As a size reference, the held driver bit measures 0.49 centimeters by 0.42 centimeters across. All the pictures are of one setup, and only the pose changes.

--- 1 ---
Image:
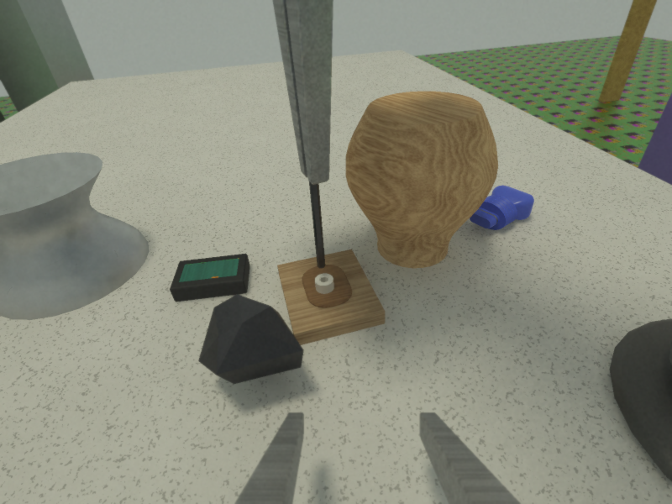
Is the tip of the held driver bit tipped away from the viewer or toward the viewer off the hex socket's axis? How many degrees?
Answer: away, 3 deg
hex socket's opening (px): [324, 278]

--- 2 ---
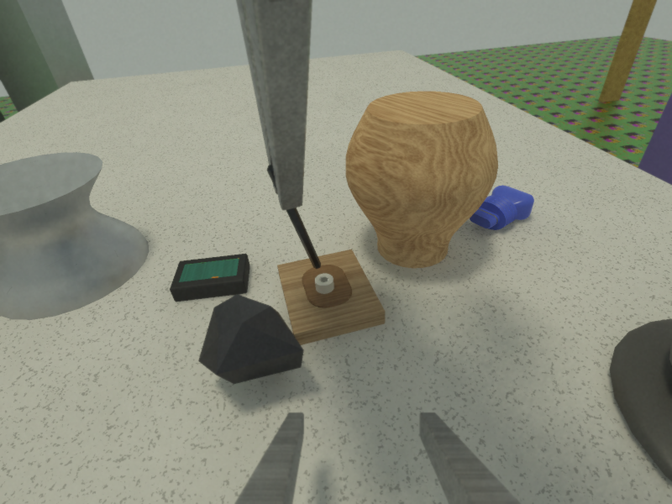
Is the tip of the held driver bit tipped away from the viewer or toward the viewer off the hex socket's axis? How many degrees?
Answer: away, 18 deg
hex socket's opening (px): [324, 278]

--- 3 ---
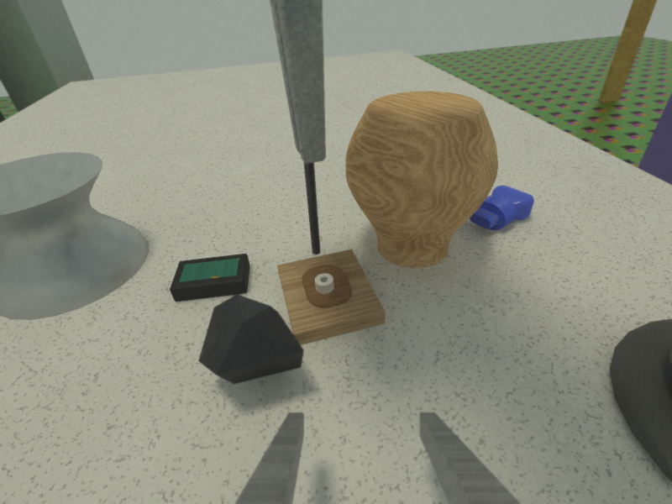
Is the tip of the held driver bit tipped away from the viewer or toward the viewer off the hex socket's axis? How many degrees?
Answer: away, 9 deg
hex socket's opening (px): [324, 278]

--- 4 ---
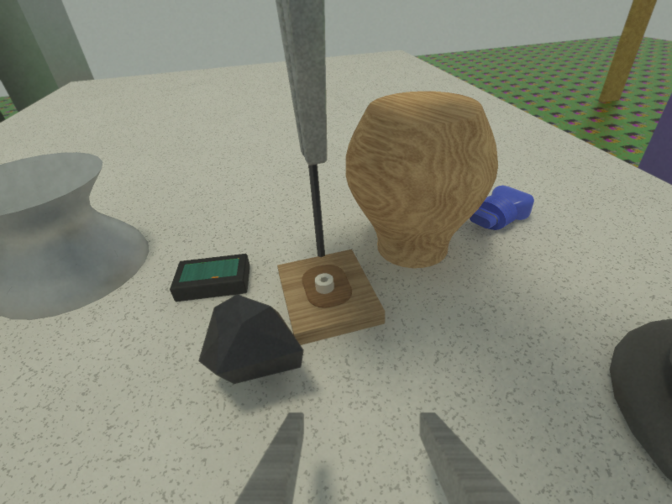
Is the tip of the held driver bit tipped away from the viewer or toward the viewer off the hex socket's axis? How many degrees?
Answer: away, 2 deg
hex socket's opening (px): [324, 278]

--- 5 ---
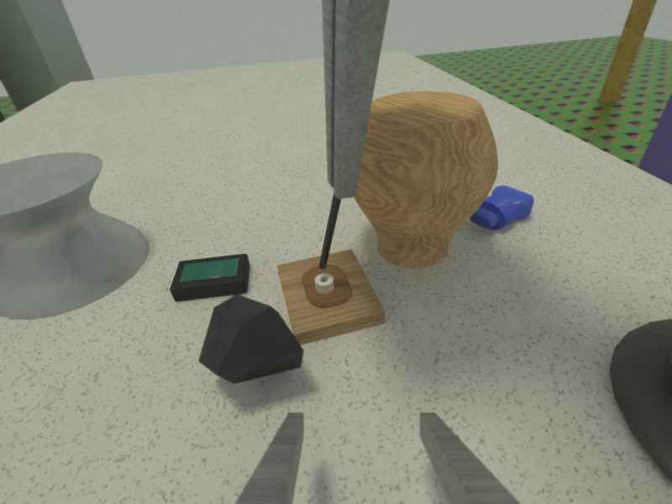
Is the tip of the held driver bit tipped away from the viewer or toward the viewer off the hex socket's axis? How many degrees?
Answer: away, 12 deg
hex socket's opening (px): [324, 278]

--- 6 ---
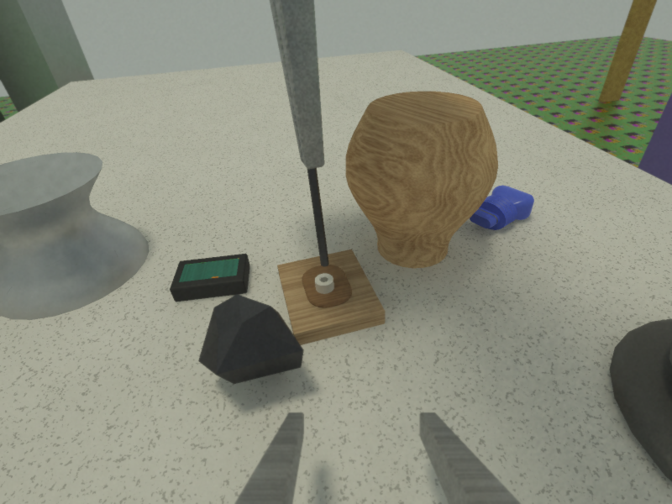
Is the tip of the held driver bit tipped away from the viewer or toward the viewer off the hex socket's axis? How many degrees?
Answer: toward, 8 deg
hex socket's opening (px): [324, 278]
